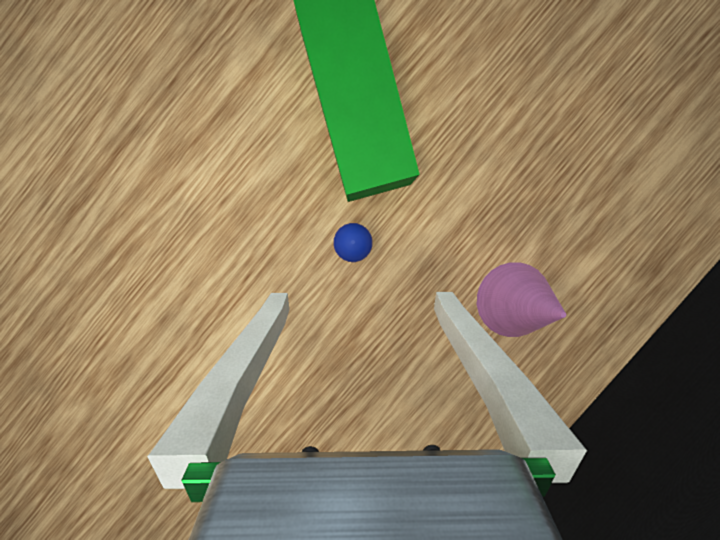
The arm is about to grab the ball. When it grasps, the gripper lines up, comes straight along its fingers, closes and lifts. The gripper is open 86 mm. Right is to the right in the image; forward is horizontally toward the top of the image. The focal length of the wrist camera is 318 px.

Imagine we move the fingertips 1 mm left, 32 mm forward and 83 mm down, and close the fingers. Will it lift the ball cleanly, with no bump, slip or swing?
Yes

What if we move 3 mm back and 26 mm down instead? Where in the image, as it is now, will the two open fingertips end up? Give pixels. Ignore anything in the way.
(296, 300) and (425, 299)

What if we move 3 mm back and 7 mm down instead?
(290, 304) and (432, 303)

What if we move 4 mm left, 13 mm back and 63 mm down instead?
(300, 305) and (409, 304)

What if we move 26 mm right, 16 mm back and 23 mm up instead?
(331, 340) and (496, 338)

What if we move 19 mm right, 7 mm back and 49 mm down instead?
(327, 300) and (443, 299)

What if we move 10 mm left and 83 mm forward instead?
(268, 156) and (419, 157)

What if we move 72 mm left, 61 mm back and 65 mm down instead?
(216, 364) and (324, 363)

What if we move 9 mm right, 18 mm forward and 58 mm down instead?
(315, 266) and (427, 266)
